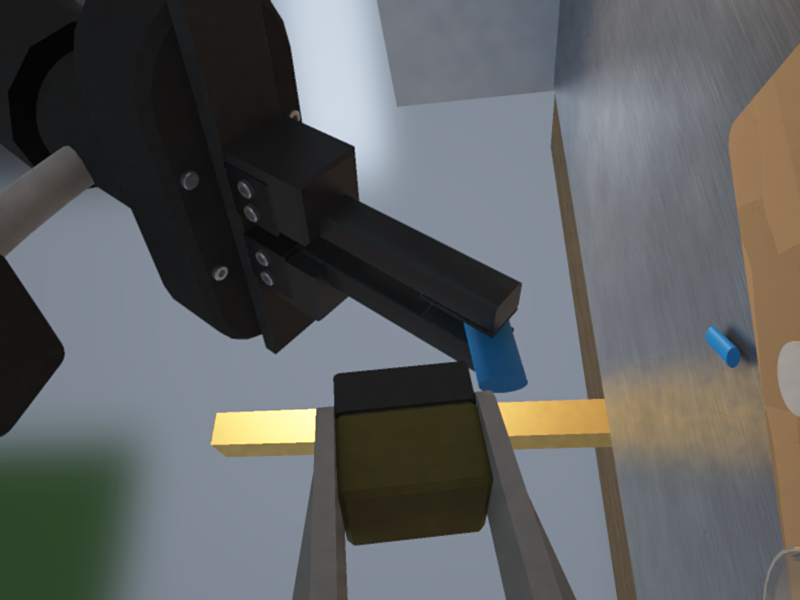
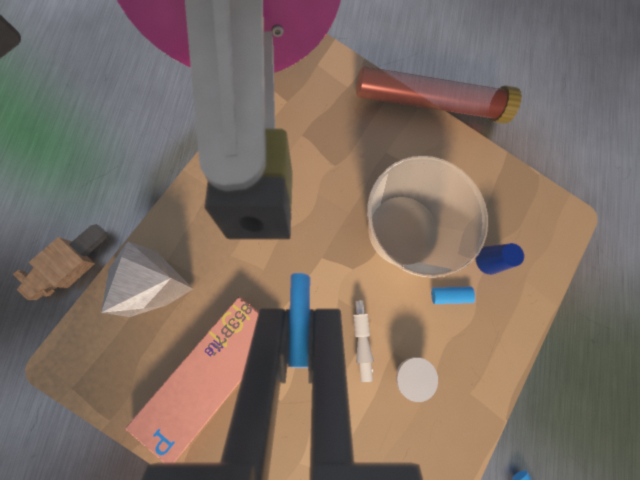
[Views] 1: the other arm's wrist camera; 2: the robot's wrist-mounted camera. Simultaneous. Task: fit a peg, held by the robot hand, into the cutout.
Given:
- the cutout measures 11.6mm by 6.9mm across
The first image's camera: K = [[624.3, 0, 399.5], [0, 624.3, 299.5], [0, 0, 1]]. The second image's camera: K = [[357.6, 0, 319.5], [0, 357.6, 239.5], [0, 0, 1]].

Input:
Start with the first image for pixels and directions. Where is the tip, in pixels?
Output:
(503, 384)
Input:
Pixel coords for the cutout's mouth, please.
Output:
(401, 398)
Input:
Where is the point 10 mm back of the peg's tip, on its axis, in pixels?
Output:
(493, 349)
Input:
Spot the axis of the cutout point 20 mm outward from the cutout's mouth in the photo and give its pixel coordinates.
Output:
(391, 320)
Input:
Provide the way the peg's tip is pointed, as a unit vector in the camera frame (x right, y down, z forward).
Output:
[0.11, 0.73, -0.68]
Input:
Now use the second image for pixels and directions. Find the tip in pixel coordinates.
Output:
(300, 276)
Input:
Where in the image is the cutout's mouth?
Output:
(251, 224)
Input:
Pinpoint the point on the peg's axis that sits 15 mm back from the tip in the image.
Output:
(299, 322)
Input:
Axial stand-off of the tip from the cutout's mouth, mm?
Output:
9.4 mm
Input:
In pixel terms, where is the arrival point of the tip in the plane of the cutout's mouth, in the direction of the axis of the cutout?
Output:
(301, 250)
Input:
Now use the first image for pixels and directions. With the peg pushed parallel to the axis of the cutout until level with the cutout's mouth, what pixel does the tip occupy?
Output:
(513, 421)
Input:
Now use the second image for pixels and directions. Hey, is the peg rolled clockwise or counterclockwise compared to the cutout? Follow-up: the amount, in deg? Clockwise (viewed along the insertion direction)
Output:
counterclockwise, 6°
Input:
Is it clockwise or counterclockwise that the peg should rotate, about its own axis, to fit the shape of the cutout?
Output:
clockwise
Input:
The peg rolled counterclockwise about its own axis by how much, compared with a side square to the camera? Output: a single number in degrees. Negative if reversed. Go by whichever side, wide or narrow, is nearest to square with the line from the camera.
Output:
9
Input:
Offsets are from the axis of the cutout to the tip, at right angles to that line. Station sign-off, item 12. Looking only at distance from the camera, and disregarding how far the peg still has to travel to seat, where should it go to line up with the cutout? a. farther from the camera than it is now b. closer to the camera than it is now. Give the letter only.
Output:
b
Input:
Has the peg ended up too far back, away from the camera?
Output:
Yes
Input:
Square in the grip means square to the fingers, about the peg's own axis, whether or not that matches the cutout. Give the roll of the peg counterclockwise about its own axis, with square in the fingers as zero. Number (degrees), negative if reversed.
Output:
6
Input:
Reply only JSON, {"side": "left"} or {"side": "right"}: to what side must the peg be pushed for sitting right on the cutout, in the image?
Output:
{"side": "left"}
